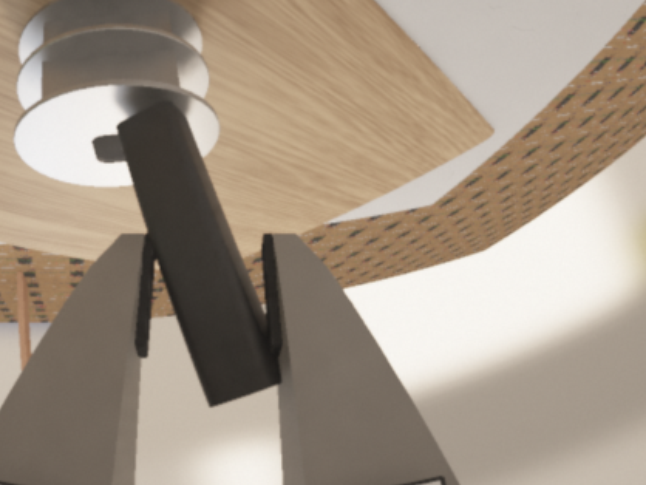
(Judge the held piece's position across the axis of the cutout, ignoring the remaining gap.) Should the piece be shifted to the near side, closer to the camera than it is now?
No

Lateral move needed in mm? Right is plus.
-9.3 mm

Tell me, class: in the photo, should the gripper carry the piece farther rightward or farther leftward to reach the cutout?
It should carry it farther leftward.

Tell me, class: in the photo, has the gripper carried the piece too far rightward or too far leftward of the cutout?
It has carried it too far rightward.

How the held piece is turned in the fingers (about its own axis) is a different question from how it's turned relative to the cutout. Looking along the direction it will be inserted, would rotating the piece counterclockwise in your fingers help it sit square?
No

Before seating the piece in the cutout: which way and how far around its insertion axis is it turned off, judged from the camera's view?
counterclockwise 22.7°

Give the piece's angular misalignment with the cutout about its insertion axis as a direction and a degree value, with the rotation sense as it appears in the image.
anticlockwise 22.7 deg

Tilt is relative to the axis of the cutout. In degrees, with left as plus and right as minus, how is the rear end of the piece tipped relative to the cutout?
-9.8°
